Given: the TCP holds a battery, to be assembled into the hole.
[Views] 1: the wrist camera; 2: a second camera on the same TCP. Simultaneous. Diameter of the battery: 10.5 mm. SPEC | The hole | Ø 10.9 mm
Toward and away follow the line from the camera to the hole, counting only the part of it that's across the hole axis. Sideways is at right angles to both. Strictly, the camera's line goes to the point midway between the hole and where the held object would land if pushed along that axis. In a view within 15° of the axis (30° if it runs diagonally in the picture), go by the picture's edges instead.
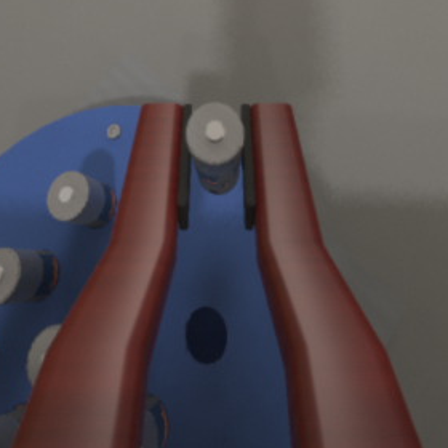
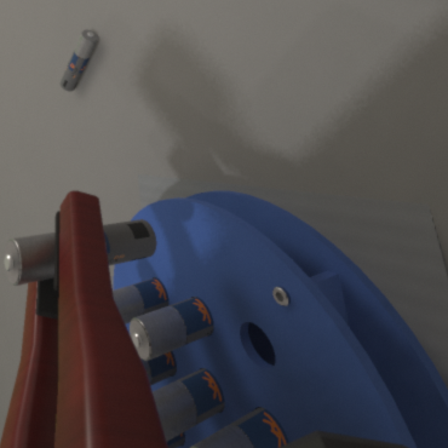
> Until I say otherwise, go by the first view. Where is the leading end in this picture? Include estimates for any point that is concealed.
(218, 170)
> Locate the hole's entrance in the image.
(205, 335)
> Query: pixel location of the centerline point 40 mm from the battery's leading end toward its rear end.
(215, 136)
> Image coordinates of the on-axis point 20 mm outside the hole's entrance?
(192, 345)
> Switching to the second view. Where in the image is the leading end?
(145, 237)
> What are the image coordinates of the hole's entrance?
(256, 345)
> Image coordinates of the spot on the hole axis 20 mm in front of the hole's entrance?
(203, 370)
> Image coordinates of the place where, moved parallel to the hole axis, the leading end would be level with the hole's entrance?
(196, 225)
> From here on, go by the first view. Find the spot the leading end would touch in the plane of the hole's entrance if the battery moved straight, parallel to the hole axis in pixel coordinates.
(227, 182)
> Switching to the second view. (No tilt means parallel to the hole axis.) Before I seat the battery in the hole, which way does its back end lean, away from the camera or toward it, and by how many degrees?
Toward the camera, by 5 degrees.
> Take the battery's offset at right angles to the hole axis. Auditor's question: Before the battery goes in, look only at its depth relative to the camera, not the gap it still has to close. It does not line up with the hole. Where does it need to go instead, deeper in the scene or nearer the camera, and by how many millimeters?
Nearer the camera, 2.4 mm
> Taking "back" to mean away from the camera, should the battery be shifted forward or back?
forward
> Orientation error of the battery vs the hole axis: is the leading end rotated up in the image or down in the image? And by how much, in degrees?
Down, 1 deg
